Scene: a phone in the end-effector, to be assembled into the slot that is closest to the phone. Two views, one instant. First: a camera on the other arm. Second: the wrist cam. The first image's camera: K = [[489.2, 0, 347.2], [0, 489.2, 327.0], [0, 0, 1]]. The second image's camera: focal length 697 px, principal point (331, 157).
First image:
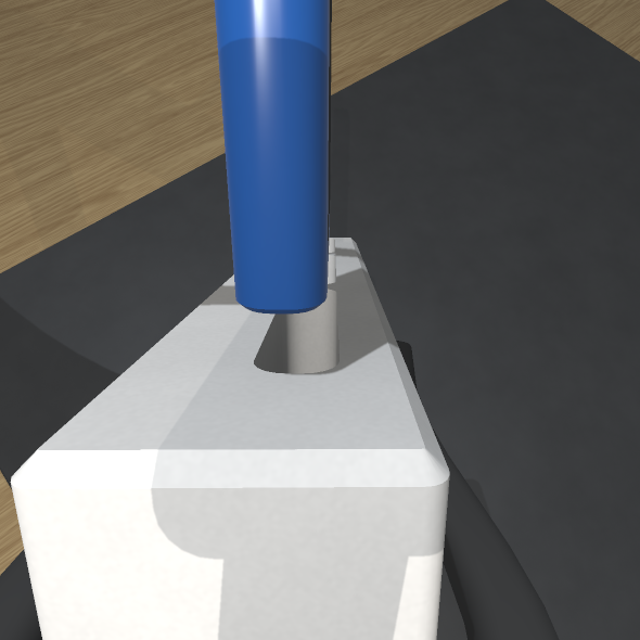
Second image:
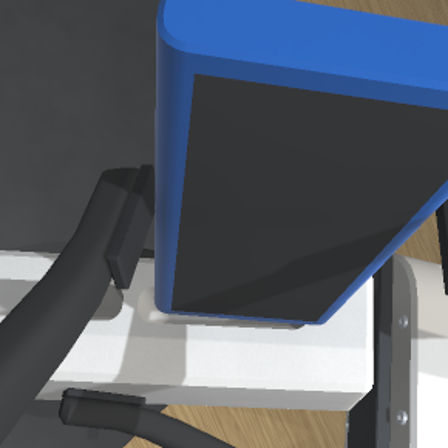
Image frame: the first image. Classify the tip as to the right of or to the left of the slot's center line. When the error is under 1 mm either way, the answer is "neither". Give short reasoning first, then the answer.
Tip at (295, 253), slot at (305, 318)
Gap along the axis ≈ 11.8 mm
Pushed straight in, it lands at (296, 328)
Its miss has a component of 9.0 px to the left
Scale that way ≈ 6.11 px/mm
Offset = 9.0 / 6.11 = 1.5 mm
Answer: Left
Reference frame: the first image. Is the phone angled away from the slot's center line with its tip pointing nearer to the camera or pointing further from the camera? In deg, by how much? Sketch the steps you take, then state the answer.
If it were straight, the phone would be seen about 83° from end-on
It's seen about 75° from end-on
Its back end leans 83 - 75 = 8° nearer to the camera, so its tip points further from the camera
Answer: 8° further
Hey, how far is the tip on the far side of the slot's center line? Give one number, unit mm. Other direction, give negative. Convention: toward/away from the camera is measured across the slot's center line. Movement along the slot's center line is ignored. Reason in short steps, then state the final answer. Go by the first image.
The first image: tip at (295, 253), slot at (305, 318)
The second image: tip at (244, 302), slot at (224, 308)
Let g be the gap along the axis, d the offset away from the first image's camera, and s the offset to the right in the first image
s ≈ -1.5 mm
In the first image it looks 9.8 mm out along the axis: 0.97 g + 0.26 d = 9.8
In the second image it looks 5.9 mm across the axis (right is positive): -0.98 d + 0.19 s = 5.9
Solving: g = 11.8 mm, d = -6.3 mm
Answer: -6.3
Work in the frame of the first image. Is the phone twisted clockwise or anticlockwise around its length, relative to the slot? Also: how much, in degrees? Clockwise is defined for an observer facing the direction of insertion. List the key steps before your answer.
Across its tip, its midline runs from (267, 253) to (323, 254)
Matched to the slot, that would run from (267, 253) to (323, 254)
So it's rolled about 0°
Answer: 0°
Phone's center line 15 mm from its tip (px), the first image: (293, 148)
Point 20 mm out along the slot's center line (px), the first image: (304, 197)
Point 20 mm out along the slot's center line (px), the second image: (221, 290)
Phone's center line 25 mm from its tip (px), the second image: (255, 278)
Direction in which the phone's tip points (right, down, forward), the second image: [-0.22, 0.43, 0.87]
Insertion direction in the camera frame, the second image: [-0.10, 0.44, 0.90]
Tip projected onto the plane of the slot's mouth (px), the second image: (245, 312)
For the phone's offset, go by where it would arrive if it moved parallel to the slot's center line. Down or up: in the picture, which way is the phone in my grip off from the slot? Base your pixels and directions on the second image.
down
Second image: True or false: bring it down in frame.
False
